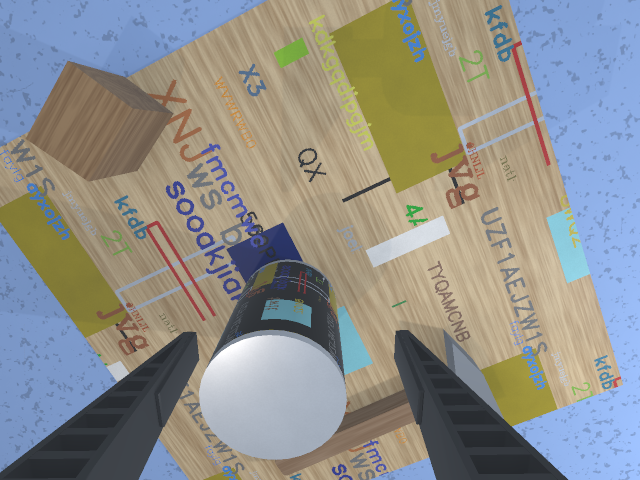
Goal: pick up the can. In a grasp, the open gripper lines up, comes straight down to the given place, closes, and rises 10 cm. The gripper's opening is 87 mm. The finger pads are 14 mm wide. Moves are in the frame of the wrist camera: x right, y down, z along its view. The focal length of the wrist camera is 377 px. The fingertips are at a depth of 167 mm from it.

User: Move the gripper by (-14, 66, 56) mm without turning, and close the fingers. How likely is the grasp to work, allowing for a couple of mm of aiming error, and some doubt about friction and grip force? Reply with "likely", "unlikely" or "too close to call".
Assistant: unlikely

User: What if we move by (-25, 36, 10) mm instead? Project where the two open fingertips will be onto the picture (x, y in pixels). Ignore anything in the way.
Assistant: (152, 417) and (337, 415)

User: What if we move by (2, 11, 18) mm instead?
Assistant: (213, 358) and (390, 356)

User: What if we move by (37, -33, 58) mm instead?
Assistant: (291, 263) and (437, 262)

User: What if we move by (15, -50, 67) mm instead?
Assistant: (257, 235) and (397, 234)
